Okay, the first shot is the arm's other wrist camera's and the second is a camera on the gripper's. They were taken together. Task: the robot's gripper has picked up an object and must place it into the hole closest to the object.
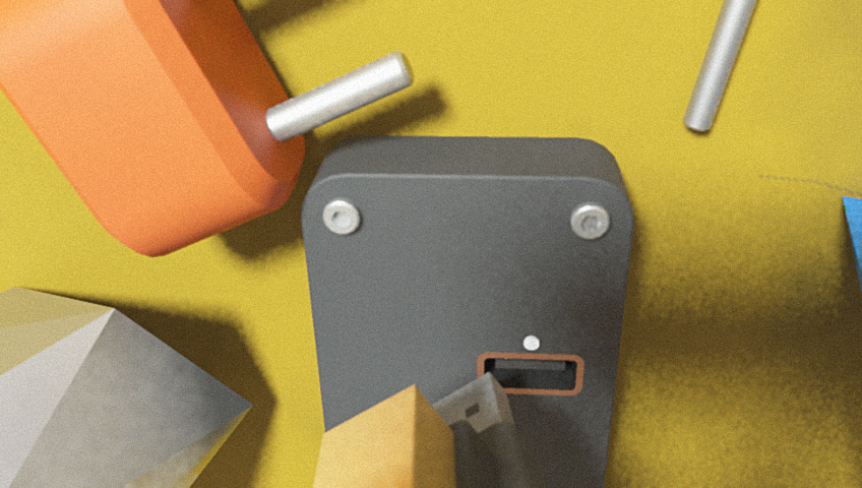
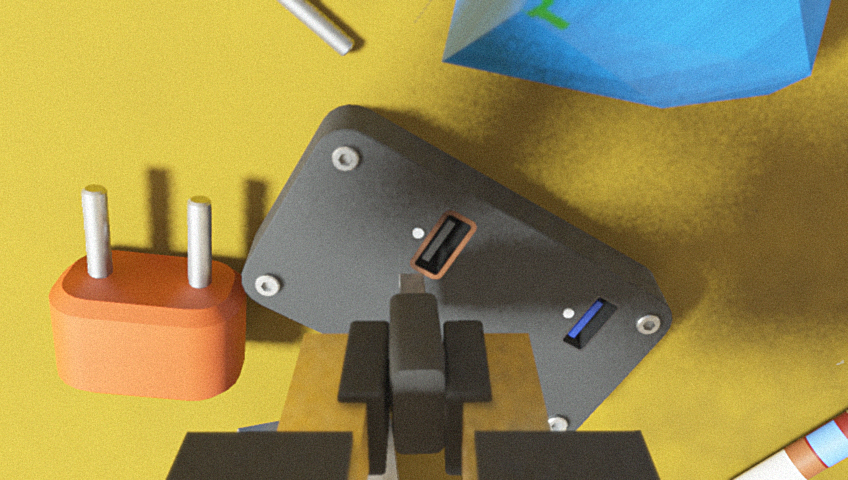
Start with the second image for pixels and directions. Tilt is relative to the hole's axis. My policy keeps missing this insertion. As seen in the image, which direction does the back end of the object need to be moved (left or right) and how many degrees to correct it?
Left, 2 degrees
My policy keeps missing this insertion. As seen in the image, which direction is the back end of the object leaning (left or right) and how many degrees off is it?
Right, 2 degrees
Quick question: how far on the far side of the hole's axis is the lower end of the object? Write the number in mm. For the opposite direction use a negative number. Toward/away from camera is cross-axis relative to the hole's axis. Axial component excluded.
7.2
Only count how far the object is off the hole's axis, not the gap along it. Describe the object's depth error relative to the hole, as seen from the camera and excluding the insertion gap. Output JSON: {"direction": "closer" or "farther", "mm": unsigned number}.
{"direction": "farther", "mm": 7.2}
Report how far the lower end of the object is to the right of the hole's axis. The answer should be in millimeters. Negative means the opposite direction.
-6.2
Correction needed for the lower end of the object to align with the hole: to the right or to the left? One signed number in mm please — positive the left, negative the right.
-6.2
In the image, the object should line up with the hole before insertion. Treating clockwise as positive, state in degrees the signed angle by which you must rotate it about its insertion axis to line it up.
+32°
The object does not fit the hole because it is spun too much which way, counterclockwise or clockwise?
counterclockwise
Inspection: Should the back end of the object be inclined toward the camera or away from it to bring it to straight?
The back end should be inclined 9° away from the camera.
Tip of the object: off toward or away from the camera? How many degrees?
Away, 9°
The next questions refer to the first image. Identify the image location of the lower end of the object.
(459, 404)
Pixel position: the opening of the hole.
(529, 373)
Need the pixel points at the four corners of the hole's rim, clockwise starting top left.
(484, 357), (577, 360), (575, 390), (483, 387)
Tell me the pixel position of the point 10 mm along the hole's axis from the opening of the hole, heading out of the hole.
(532, 422)
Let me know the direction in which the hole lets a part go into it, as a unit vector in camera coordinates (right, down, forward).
[0.08, -0.49, 0.87]
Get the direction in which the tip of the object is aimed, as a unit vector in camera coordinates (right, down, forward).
[-0.07, -0.43, 0.90]
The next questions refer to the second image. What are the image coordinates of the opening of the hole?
(442, 245)
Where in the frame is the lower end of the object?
(411, 303)
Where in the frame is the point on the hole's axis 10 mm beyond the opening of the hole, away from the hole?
(444, 273)
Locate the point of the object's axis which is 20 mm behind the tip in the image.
(415, 354)
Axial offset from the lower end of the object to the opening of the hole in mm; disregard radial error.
8.3 mm
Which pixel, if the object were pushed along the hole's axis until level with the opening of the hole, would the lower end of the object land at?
(411, 279)
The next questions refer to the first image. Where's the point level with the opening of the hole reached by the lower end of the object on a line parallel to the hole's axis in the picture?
(462, 365)
